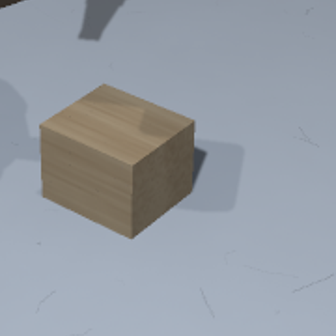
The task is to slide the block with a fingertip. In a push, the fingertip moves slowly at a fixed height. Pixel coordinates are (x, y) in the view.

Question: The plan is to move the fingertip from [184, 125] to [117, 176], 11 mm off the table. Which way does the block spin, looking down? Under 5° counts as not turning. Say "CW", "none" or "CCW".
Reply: none
